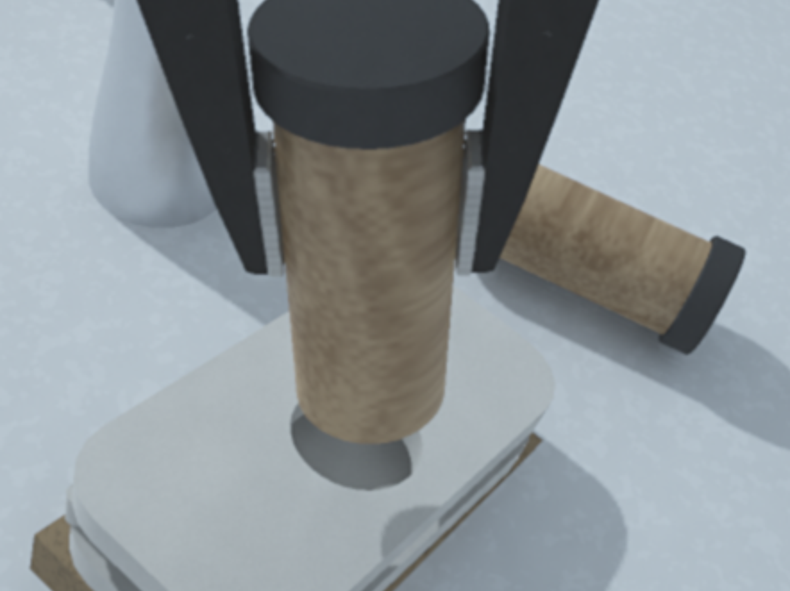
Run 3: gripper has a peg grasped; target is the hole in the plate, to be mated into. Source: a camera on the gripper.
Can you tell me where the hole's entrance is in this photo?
(357, 434)
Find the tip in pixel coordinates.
(370, 385)
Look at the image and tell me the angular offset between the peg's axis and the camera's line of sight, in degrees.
42
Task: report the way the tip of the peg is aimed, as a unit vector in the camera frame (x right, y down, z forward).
[0.01, 0.65, 0.76]
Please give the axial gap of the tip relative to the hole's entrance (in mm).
24.6
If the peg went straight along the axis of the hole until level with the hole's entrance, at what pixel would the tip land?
(340, 463)
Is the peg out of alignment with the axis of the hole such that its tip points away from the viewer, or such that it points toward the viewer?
away
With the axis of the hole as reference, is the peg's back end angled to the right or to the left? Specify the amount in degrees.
14° left
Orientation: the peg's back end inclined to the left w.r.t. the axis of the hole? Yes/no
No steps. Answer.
yes
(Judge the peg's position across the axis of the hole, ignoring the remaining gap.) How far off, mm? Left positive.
1.0 mm
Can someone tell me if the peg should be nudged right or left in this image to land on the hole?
It should be nudged right.
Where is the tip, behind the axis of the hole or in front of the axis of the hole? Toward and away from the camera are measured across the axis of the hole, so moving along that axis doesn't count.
in front
